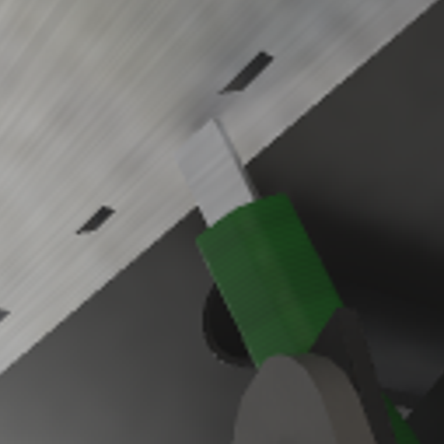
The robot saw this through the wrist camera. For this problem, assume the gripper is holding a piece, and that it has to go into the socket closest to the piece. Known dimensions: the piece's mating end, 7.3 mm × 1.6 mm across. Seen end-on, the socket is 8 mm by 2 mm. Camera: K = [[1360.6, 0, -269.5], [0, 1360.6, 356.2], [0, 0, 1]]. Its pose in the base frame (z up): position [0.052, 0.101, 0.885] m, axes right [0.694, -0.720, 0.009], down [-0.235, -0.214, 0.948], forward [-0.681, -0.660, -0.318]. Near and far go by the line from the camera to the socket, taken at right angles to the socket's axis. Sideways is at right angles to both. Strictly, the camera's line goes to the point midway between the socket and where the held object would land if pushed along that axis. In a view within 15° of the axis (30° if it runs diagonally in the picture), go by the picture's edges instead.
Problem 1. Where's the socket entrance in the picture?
(248, 73)
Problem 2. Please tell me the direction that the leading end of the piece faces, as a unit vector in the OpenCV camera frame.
[-0.34, -0.90, 0.26]
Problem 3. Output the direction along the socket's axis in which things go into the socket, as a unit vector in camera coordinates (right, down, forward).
[-0.01, -0.95, 0.32]
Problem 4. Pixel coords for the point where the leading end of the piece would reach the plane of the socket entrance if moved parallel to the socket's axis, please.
(196, 123)
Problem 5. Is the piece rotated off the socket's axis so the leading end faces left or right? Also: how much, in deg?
left, 17°
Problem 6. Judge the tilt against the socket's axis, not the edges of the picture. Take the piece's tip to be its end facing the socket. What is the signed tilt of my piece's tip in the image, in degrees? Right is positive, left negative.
-17°
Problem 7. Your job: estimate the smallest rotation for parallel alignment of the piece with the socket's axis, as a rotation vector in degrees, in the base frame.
[-16, -12, 0]
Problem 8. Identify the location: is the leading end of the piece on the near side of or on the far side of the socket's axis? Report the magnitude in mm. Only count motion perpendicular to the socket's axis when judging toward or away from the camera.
far side, 8 mm
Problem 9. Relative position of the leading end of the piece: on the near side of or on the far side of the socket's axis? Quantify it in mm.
far side, 8 mm
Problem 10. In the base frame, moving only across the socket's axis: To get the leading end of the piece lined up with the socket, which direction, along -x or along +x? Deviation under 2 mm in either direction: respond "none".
+x
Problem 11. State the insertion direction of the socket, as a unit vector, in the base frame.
[0.00, 0.00, -1.00]
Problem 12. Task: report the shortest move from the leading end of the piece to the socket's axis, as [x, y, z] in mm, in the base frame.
[8.0, 5.5, 0.0]
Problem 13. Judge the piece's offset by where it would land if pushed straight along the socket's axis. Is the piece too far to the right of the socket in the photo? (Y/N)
N
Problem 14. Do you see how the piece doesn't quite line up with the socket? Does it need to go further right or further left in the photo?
It needs to go further right.
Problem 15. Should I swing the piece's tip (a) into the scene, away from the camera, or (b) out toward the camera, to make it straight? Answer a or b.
a
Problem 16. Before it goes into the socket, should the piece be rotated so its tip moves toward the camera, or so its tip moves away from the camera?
It should be rotated so its tip moves away from the camera.
